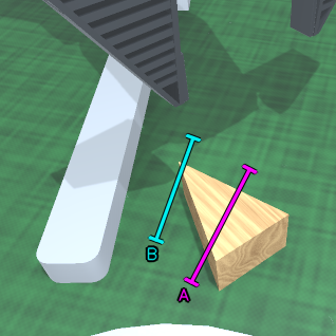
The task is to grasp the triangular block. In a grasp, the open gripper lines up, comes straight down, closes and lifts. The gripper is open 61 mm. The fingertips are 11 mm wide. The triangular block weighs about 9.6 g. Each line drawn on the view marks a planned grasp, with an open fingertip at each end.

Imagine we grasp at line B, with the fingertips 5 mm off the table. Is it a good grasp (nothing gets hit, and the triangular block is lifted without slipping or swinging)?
No.
